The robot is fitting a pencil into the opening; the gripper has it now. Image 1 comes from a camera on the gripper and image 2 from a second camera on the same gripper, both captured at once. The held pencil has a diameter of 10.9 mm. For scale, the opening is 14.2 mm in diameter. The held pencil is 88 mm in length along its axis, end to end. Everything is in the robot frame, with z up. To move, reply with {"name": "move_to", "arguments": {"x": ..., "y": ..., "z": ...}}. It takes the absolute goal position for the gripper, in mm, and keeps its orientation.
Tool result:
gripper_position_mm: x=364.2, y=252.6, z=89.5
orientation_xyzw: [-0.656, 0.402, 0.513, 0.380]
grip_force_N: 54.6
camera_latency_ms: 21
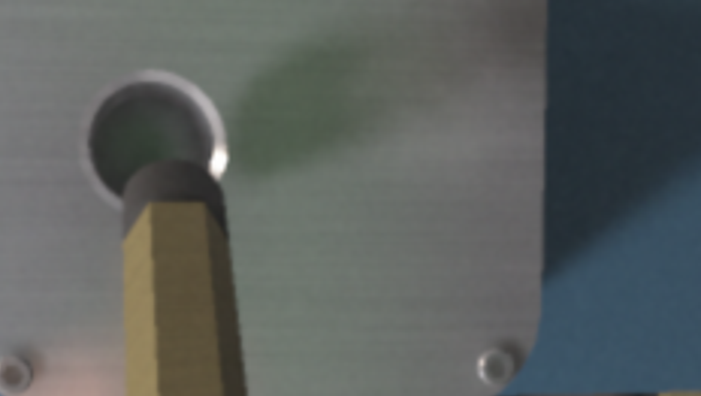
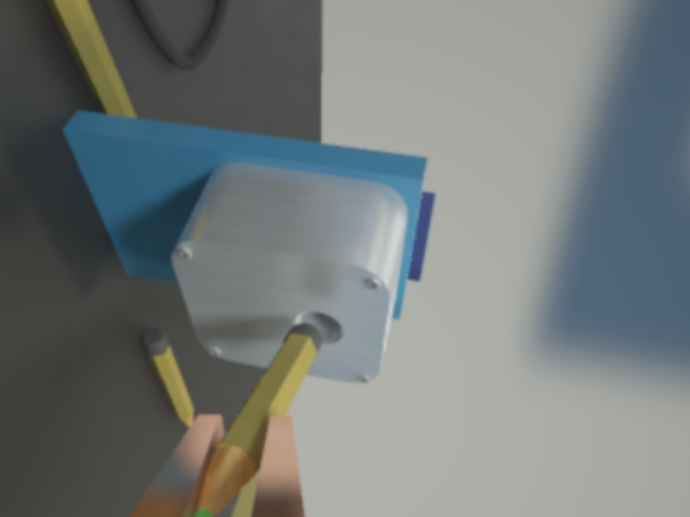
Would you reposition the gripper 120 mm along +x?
{"name": "move_to", "arguments": {"x": 484.2, "y": 252.6, "z": 89.5}}
